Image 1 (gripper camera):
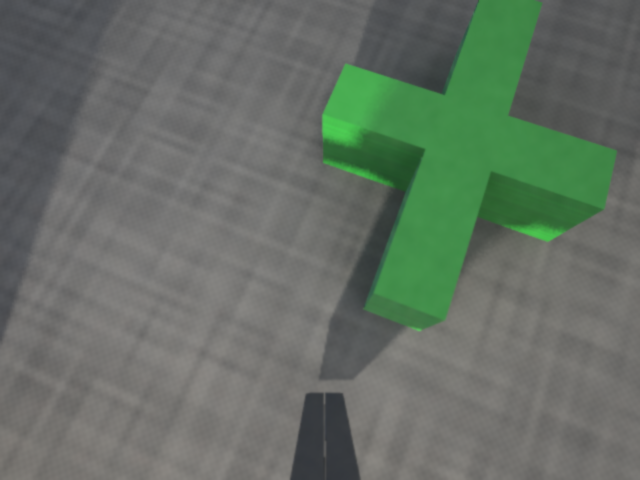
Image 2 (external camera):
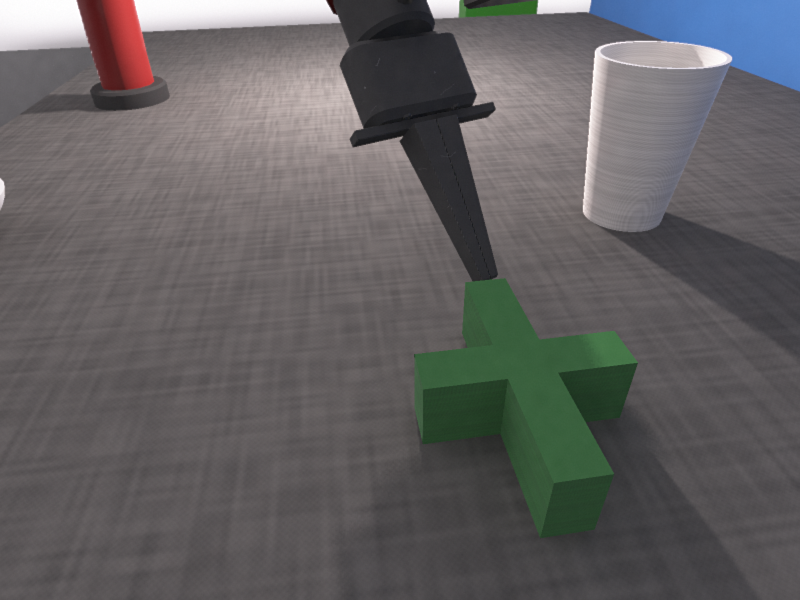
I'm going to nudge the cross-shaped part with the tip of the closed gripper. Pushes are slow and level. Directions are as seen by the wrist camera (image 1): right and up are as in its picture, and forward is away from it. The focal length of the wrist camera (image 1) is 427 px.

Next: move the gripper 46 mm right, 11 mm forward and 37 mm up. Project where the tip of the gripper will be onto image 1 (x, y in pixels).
(456, 284)

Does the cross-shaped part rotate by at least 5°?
Yes.
